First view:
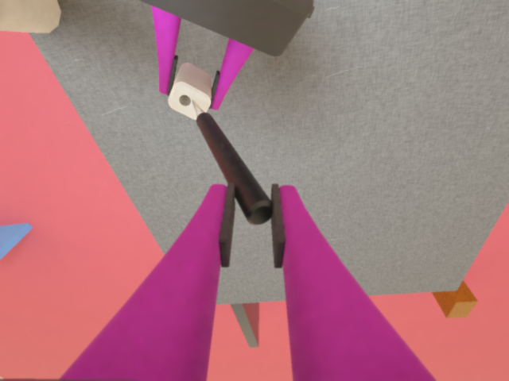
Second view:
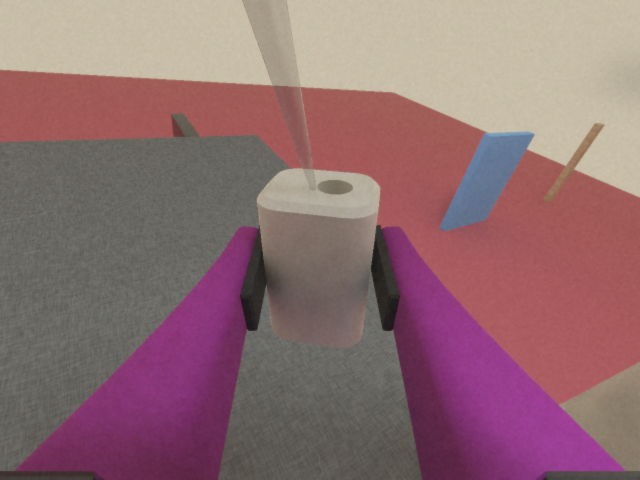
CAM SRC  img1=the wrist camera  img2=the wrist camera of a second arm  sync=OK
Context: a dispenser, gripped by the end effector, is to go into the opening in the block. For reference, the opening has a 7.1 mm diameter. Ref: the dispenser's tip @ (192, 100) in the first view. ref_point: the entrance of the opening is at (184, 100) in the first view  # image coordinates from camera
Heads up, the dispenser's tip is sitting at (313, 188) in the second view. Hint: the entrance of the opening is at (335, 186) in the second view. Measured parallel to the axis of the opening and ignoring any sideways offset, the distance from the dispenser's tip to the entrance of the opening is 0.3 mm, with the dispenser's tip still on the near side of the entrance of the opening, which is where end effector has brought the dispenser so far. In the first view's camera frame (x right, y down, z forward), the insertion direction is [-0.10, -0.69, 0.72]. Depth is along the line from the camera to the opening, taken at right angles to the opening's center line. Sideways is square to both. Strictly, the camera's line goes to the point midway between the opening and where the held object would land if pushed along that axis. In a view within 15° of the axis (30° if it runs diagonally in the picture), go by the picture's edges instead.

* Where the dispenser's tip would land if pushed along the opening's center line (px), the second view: (313, 190)
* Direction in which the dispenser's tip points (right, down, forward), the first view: [-0.36, -0.55, 0.76]
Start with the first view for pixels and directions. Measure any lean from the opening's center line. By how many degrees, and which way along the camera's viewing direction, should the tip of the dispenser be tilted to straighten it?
12° toward the camera
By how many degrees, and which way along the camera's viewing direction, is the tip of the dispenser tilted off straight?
12° away from the camera
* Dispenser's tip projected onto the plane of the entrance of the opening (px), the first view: (192, 100)
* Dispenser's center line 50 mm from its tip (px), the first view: (210, 130)
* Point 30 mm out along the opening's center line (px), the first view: (179, 124)
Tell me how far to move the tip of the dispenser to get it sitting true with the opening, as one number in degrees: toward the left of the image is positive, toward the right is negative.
-12°
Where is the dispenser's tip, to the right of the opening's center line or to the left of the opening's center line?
Right
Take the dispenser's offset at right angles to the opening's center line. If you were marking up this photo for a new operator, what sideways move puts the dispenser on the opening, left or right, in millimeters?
Left, 4.3 mm
